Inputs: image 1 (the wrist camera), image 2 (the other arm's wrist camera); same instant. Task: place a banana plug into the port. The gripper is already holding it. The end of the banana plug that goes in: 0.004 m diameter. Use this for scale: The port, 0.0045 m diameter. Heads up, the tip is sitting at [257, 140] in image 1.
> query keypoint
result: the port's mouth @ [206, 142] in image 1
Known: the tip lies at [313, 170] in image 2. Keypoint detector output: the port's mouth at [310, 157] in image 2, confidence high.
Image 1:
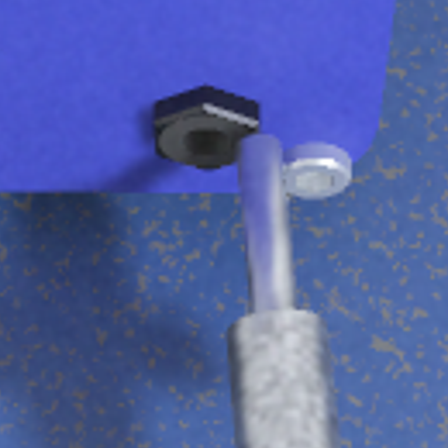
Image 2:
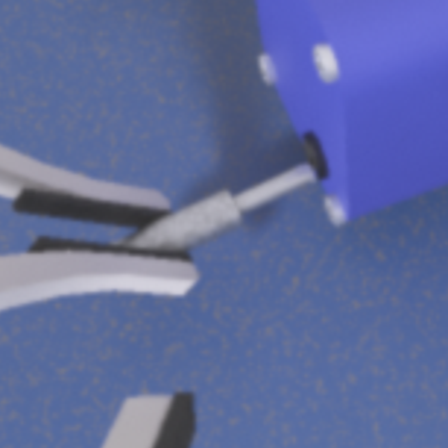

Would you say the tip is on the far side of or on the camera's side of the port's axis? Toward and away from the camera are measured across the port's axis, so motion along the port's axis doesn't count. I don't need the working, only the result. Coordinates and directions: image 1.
Camera's side
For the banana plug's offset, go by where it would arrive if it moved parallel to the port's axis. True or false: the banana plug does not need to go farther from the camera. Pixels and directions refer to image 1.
False
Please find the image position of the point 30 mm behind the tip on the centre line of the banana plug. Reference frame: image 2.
[180, 233]
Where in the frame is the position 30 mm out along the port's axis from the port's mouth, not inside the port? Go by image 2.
[174, 206]
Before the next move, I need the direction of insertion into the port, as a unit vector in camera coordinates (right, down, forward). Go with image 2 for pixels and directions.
[0.92, -0.35, 0.19]
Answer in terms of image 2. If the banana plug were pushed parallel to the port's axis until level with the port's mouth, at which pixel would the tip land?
[317, 169]
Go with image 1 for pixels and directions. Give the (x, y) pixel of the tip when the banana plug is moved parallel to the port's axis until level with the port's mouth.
[257, 130]
